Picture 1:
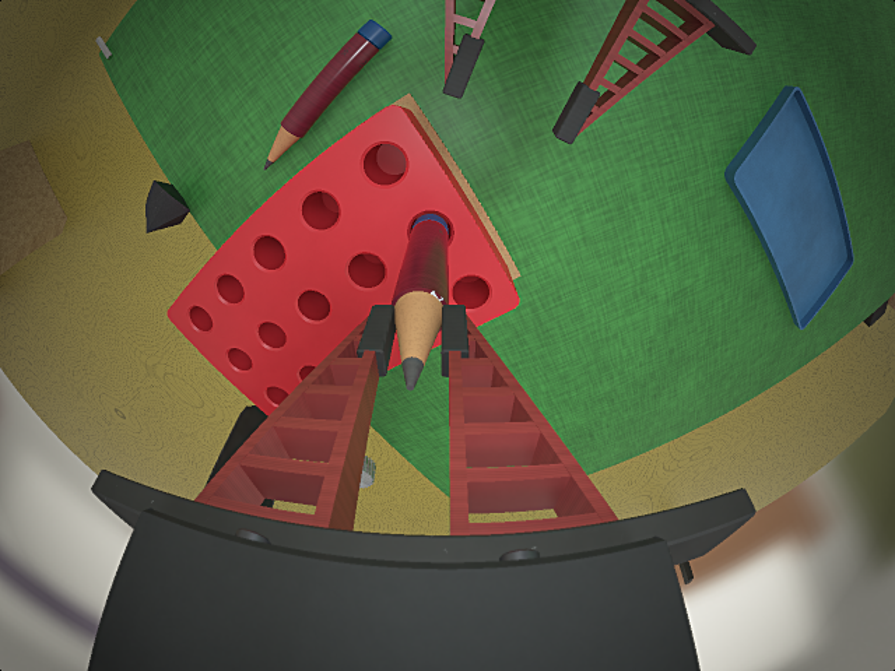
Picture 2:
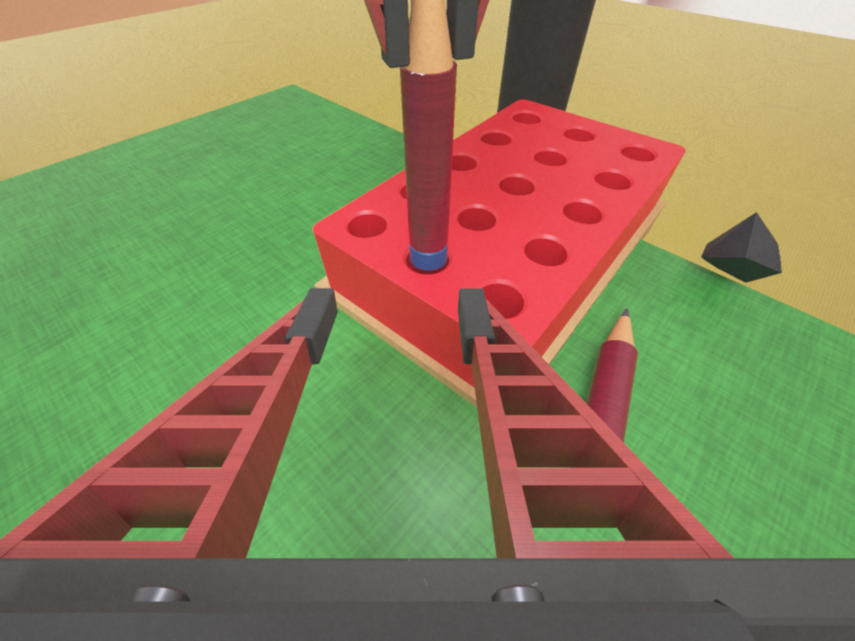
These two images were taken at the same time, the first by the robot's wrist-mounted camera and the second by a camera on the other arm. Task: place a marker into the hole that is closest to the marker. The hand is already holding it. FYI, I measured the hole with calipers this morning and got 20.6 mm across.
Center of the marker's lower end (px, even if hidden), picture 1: [430, 230]
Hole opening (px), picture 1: [430, 232]
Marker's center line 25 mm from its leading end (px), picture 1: [427, 248]
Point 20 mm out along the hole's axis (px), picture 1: [428, 246]
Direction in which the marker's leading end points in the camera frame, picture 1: [0.00, -0.58, 0.81]
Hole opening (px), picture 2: [427, 257]
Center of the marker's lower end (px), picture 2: [428, 258]
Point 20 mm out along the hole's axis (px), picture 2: [427, 222]
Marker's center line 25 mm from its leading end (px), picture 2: [428, 213]
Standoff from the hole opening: 0.2 mm
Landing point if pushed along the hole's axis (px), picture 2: [428, 259]
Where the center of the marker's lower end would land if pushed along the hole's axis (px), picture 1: [430, 230]
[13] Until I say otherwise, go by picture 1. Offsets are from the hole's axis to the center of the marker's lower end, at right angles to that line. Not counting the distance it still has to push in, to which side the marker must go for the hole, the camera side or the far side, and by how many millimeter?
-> To the far side, 1.3 mm.
